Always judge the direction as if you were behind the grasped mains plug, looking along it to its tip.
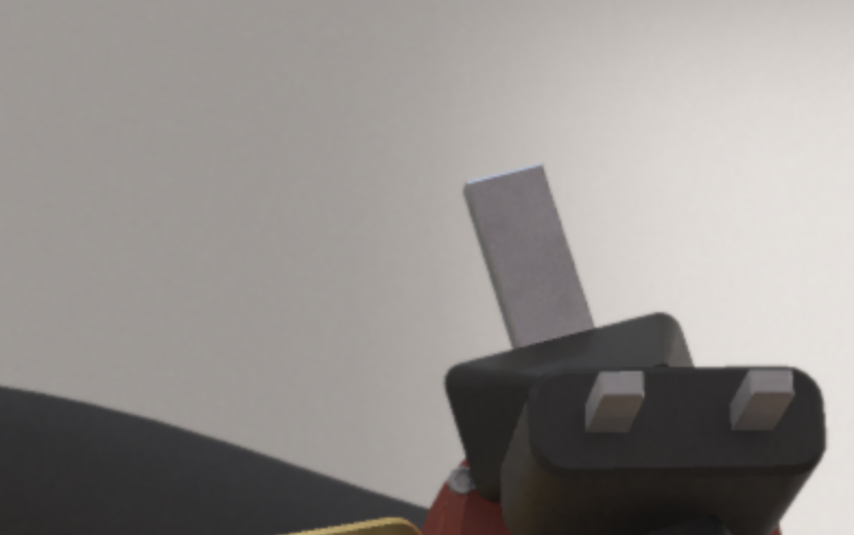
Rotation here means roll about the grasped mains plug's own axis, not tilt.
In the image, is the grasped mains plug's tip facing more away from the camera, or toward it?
Toward

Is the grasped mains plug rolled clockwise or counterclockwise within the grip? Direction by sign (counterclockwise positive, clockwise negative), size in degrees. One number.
14

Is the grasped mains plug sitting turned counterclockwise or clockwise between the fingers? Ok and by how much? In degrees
14° counterclockwise
